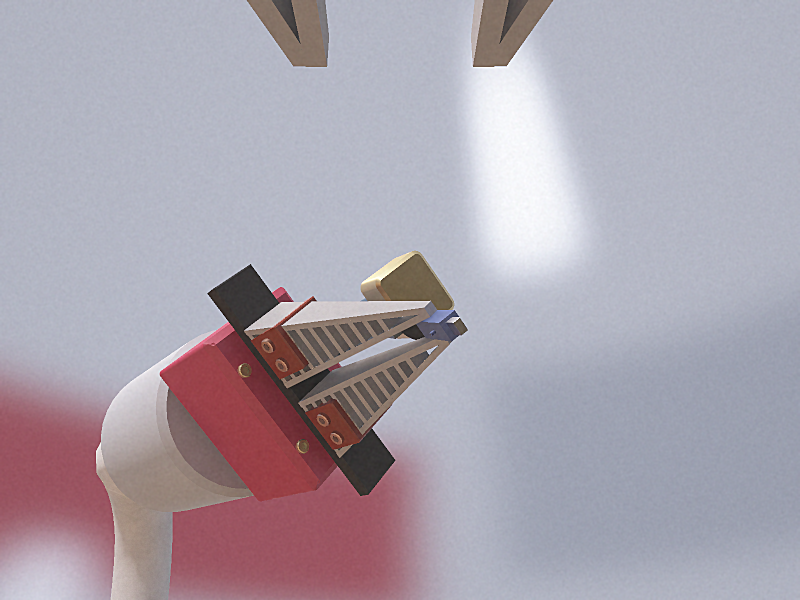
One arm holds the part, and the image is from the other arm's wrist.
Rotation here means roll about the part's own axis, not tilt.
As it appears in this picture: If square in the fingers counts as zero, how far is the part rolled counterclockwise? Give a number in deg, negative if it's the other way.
0
